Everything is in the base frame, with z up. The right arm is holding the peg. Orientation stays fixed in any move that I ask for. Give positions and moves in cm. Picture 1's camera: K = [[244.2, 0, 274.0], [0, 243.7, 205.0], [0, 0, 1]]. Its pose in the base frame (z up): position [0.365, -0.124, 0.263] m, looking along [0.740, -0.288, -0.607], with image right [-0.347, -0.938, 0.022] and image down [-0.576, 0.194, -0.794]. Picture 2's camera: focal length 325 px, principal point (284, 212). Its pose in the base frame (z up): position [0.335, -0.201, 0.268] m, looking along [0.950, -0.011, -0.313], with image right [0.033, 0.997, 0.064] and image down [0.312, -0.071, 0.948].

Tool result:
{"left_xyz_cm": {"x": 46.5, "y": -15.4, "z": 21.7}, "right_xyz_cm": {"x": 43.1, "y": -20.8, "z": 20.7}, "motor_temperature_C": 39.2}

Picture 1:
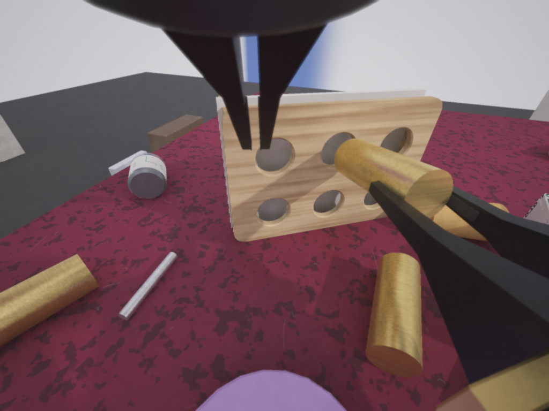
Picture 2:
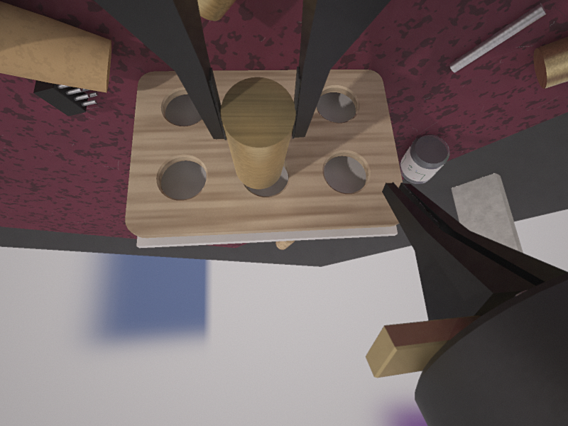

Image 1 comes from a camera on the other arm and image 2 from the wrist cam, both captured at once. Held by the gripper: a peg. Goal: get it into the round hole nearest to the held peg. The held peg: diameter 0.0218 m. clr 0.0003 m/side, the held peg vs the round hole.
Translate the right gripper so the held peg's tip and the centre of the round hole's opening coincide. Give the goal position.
{"x": 44.0, "y": -20.5, "z": 20.7}

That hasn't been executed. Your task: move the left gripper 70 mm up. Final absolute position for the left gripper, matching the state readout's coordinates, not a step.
{"x": 46.5, "y": -15.4, "z": 28.7}

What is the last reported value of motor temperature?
39.2 C
